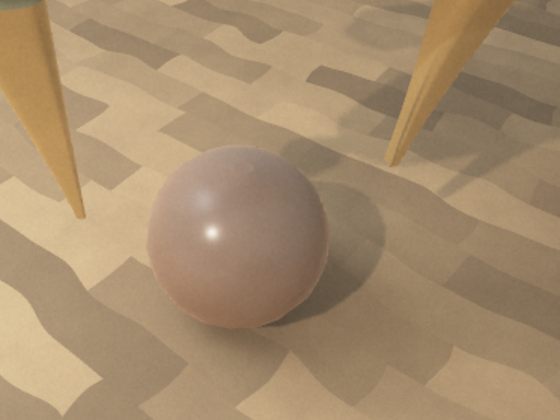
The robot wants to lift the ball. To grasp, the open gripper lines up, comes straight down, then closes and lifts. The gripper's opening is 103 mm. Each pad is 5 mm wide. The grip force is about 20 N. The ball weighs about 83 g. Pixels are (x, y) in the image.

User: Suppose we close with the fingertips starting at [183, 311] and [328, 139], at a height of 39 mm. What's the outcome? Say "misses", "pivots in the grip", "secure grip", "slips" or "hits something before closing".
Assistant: secure grip
